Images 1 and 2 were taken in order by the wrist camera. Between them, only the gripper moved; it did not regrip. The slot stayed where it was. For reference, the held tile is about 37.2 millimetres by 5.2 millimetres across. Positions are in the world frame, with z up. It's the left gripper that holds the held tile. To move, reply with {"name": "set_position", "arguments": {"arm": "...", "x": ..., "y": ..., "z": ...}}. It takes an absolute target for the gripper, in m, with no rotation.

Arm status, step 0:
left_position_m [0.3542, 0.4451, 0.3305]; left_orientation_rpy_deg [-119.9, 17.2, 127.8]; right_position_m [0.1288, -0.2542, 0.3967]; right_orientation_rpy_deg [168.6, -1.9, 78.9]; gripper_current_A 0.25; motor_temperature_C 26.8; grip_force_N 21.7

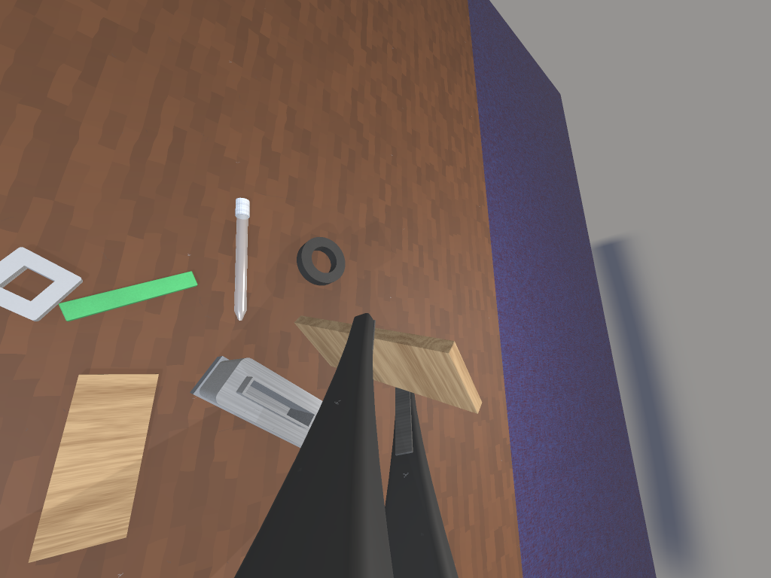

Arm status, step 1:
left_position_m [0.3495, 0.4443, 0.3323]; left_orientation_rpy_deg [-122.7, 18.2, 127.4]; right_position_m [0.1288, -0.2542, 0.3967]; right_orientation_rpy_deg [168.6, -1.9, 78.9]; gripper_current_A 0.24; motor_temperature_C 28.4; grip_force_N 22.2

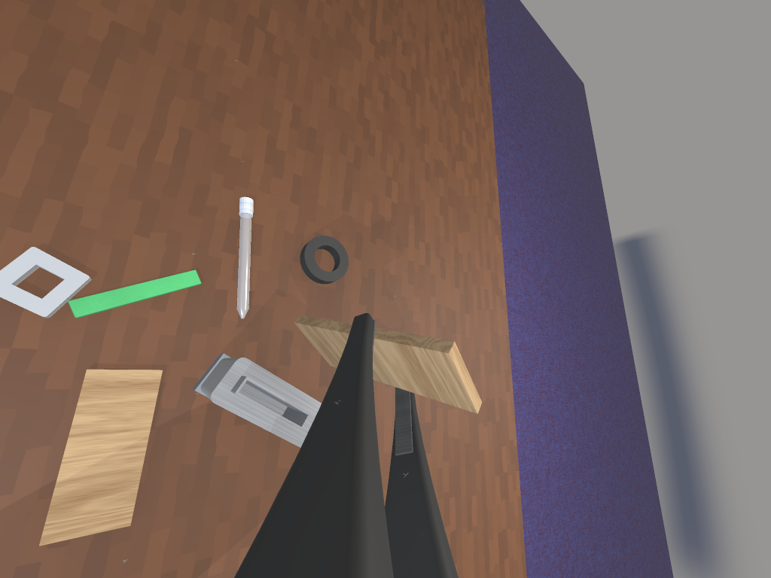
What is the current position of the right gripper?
[0.1288, -0.2542, 0.3967]
